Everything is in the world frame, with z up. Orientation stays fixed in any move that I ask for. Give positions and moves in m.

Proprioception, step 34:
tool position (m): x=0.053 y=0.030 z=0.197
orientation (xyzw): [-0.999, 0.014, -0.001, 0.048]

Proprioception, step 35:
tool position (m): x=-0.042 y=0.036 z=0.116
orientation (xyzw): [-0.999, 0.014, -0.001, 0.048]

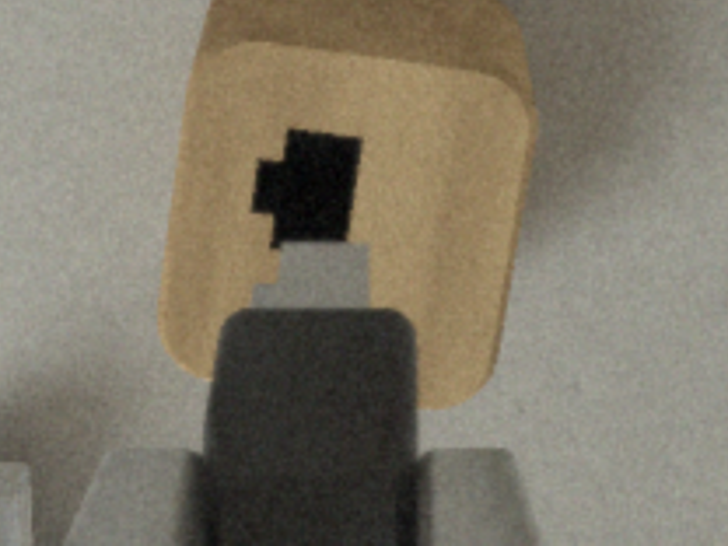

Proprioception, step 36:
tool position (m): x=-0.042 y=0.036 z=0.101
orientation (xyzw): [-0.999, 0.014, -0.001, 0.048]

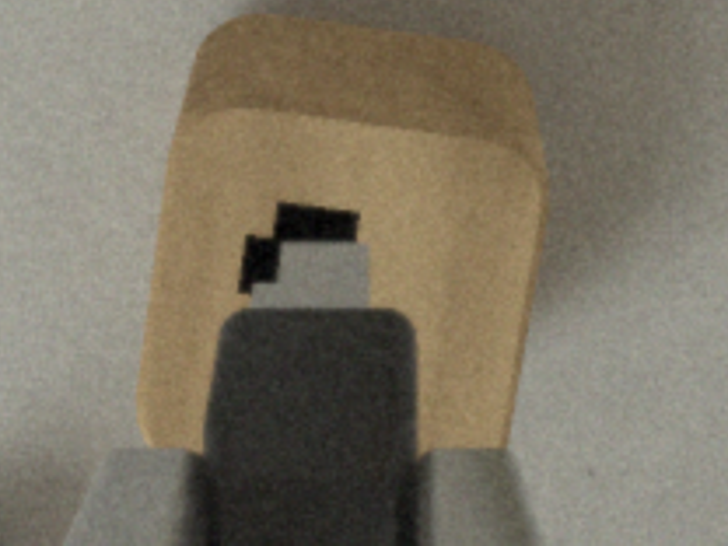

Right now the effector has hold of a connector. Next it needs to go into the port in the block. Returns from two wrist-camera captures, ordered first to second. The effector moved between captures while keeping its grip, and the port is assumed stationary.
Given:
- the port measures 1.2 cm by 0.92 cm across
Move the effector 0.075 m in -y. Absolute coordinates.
x=-0.042 y=-0.039 z=0.101
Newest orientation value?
[-0.999, 0.014, -0.001, 0.048]
